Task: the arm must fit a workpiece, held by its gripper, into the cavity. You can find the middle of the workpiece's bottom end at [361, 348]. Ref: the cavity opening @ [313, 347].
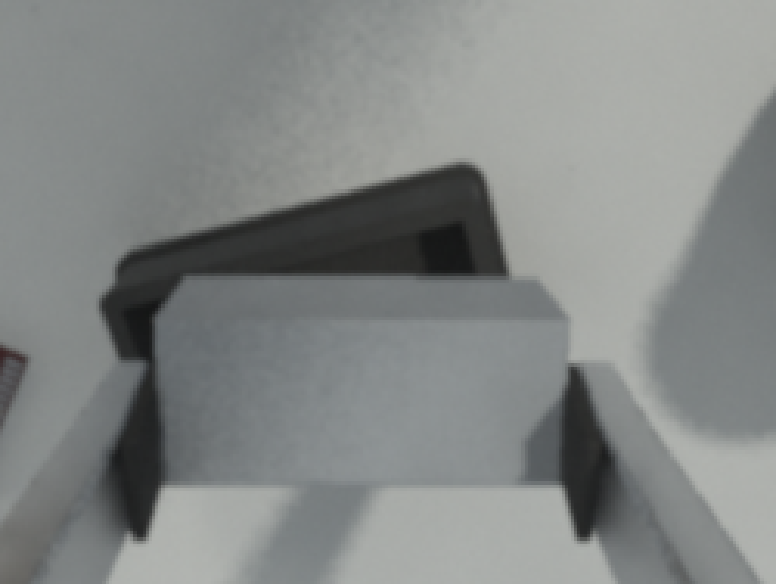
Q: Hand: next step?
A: Swing the workpiece's back end 5° away from the camera, pivoting on its leading end. Roll it 16° counterclockwise, as seen from its back end. Shift the workpiece 7.9 mm left and 9.3 mm away from the camera. Then push it straight in.
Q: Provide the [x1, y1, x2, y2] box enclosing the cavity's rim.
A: [120, 220, 505, 464]
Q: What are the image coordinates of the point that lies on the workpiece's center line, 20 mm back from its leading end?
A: [362, 383]
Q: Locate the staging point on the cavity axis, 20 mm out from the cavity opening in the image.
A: [303, 387]
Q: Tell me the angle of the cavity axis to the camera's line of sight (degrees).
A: 20°
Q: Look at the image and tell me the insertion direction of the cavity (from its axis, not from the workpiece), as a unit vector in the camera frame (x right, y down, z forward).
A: [0.04, -0.34, 0.94]
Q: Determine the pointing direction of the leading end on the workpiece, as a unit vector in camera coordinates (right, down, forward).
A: [-0.01, -0.26, 0.97]
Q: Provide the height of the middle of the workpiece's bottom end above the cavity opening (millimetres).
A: 21.7 mm
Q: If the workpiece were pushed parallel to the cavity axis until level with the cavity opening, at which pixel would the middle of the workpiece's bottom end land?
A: [367, 308]
